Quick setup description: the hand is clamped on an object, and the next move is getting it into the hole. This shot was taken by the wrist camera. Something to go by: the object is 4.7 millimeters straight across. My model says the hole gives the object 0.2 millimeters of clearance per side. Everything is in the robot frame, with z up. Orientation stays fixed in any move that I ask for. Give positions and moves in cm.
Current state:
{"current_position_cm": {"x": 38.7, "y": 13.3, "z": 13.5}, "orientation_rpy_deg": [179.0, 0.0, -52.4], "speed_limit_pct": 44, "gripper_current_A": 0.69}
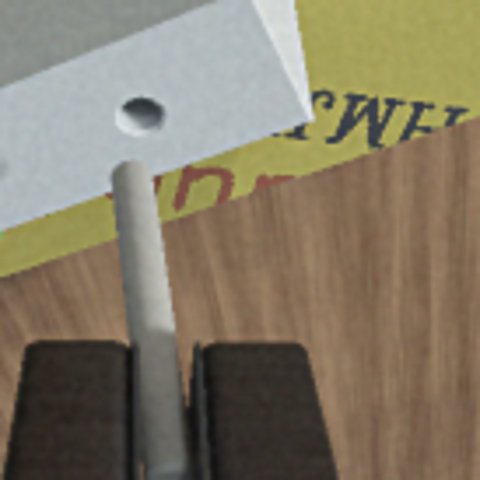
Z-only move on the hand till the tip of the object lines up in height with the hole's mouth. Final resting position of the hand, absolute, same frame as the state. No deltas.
{"x": 38.7, "y": 13.3, "z": 12.6}
